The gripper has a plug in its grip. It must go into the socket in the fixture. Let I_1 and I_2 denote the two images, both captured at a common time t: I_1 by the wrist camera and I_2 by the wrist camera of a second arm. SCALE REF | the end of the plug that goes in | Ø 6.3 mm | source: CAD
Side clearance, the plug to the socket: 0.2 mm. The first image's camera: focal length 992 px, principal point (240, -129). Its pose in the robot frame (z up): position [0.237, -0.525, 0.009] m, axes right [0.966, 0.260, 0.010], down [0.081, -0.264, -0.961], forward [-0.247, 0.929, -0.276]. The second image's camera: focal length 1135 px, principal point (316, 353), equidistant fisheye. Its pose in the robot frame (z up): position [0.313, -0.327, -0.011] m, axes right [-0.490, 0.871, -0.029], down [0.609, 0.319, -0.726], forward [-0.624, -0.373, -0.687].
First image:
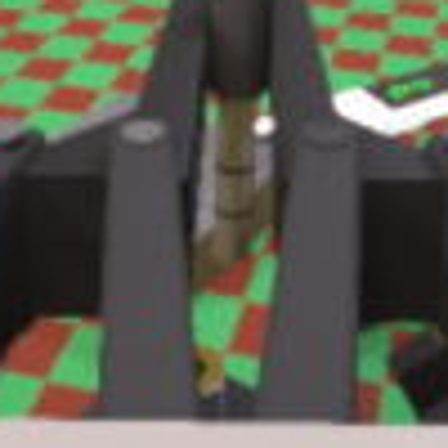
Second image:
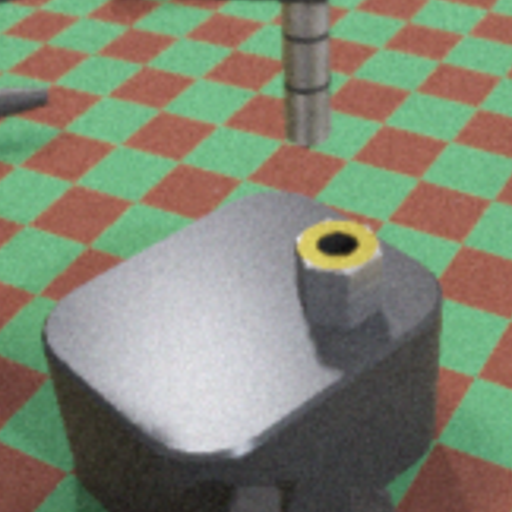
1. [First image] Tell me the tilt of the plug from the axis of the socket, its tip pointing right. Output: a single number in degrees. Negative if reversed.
-1
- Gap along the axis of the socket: 23.8 mm
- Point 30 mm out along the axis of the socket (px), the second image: (334, 73)
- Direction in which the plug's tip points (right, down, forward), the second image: [0.01, 0.71, 0.71]
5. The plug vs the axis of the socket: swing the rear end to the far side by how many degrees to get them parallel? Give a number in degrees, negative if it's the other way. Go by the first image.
-1
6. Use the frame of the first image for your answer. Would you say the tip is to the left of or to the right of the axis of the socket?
Right
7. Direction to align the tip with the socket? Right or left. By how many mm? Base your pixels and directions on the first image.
Left, 7.6 mm
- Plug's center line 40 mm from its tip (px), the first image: (239, 25)
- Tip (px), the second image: (307, 138)
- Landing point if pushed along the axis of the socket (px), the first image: (231, 377)
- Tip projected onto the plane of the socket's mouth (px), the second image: (313, 274)
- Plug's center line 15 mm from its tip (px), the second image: (306, 42)
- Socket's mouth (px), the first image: (185, 368)
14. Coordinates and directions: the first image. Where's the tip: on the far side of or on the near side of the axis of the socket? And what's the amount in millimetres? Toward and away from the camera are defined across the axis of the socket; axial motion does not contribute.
Near side, 2.2 mm
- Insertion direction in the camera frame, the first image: [-0.01, 0.96, 0.28]
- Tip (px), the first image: (232, 256)
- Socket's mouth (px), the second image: (337, 244)
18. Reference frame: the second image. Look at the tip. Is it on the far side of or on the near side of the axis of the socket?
Near side
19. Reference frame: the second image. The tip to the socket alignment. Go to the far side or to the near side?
Far side
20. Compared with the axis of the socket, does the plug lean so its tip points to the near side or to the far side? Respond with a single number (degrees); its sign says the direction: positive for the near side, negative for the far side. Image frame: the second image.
-1
